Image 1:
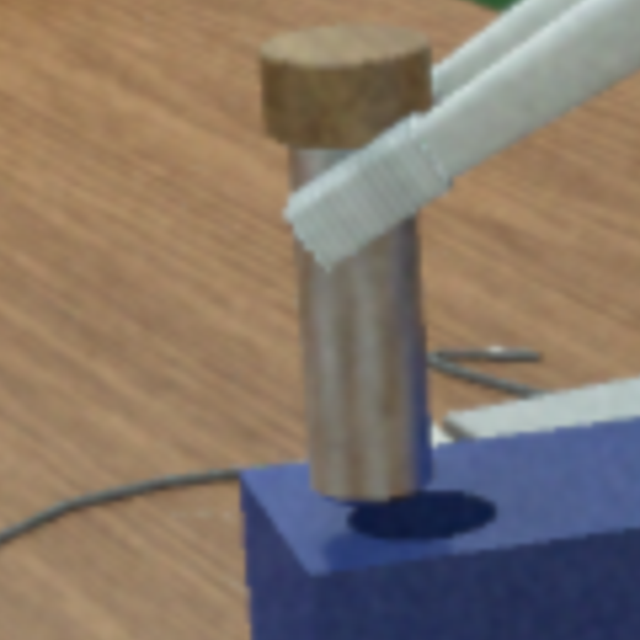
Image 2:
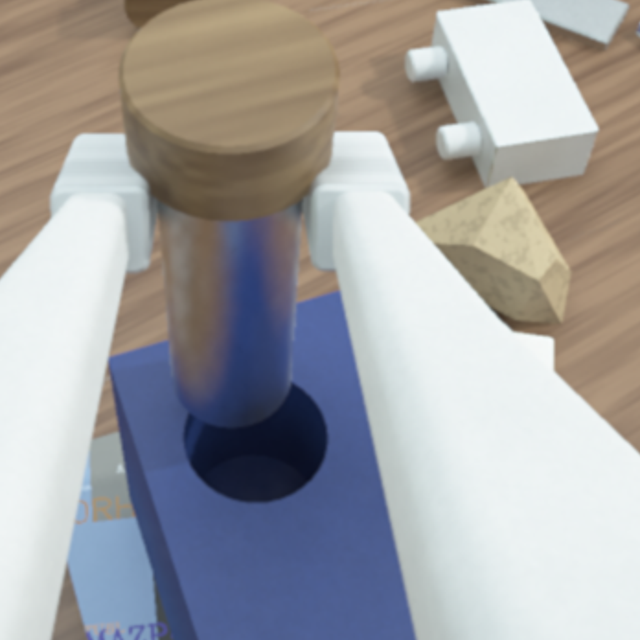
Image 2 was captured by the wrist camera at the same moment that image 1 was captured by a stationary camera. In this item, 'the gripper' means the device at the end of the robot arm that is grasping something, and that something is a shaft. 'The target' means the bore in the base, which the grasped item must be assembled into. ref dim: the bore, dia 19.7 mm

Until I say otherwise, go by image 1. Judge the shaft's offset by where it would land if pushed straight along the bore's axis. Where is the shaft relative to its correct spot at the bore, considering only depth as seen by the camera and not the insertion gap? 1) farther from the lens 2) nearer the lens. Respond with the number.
2

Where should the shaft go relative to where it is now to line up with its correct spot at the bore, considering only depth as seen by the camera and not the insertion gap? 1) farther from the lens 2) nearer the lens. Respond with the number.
1

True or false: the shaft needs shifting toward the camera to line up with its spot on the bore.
False

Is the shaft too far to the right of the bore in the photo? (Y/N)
N

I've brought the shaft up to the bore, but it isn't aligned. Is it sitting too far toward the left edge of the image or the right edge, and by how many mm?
The left edge, 6.2 mm

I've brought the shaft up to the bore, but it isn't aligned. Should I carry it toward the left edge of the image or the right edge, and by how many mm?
The right edge, 6.2 mm
